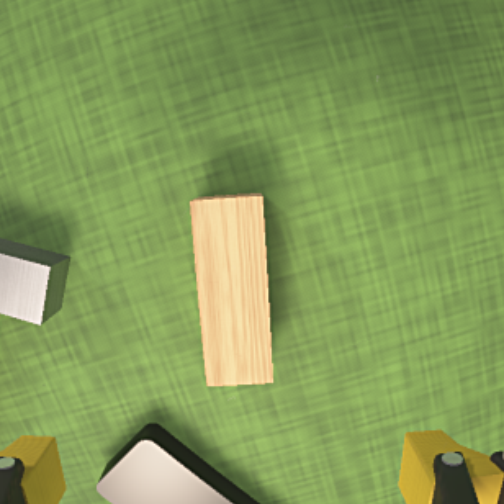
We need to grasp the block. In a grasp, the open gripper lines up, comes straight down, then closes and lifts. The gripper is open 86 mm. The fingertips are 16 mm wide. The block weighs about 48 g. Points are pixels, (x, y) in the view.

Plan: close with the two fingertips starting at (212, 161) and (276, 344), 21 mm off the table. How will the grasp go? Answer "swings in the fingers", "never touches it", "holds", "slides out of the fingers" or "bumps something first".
bumps something first
